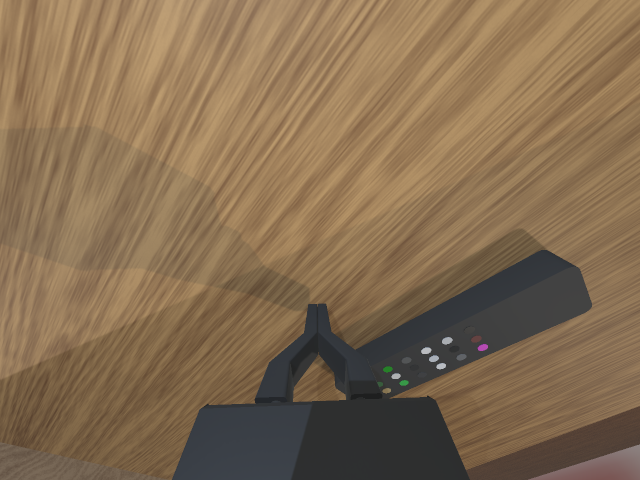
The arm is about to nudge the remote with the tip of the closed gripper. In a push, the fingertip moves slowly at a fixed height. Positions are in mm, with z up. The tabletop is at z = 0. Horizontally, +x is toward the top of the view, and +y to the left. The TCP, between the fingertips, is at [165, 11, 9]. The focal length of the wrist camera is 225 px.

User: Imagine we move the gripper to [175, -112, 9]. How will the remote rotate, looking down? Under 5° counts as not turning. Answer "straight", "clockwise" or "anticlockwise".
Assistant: clockwise
